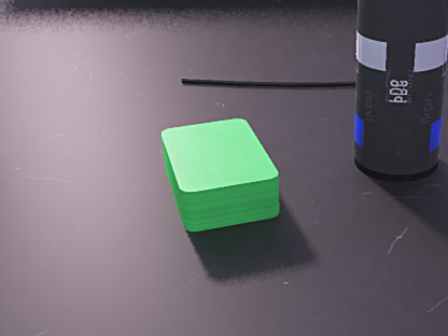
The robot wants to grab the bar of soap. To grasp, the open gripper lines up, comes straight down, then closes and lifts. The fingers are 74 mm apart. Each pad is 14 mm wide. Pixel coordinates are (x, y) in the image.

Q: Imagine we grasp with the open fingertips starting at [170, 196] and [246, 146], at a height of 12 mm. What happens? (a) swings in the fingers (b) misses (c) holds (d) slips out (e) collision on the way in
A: e
